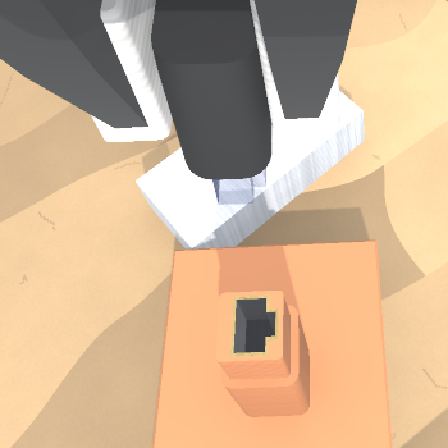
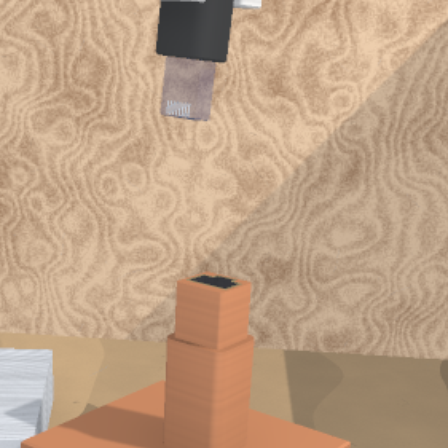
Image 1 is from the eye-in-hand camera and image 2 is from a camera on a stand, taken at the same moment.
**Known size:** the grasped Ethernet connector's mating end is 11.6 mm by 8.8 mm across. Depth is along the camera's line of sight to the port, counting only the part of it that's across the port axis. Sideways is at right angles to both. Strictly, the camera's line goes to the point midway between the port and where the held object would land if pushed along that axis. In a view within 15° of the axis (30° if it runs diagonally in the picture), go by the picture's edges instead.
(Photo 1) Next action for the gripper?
Swing the grasped Ethernet connector's top 4° to the left and 3° away from the viewer, pivoting on its leading end. Shift the grasped Ethernet connector 8.9 mm to the left and 12.6 mm toward the viewer. Then guide it straight in.
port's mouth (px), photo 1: [250, 325]
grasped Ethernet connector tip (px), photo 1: [237, 177]
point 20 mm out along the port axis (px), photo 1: [235, 294]
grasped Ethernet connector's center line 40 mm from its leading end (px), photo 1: [213, 46]
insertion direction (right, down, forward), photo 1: [0.07, 0.59, 0.80]
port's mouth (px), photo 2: [214, 281]
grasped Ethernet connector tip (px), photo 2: [184, 117]
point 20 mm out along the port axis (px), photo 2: [218, 209]
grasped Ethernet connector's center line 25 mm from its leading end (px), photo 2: [195, 18]
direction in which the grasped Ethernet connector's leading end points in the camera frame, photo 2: [-0.12, 0.94, 0.32]
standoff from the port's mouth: 41.6 mm
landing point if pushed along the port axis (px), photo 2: [178, 269]
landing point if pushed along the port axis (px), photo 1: [266, 261]
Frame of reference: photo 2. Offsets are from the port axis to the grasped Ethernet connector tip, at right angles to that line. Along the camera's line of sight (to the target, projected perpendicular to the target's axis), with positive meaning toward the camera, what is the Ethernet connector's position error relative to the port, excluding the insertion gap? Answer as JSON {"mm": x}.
{"mm": -11.4}
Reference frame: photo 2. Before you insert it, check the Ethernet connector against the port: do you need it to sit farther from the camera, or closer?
Closer
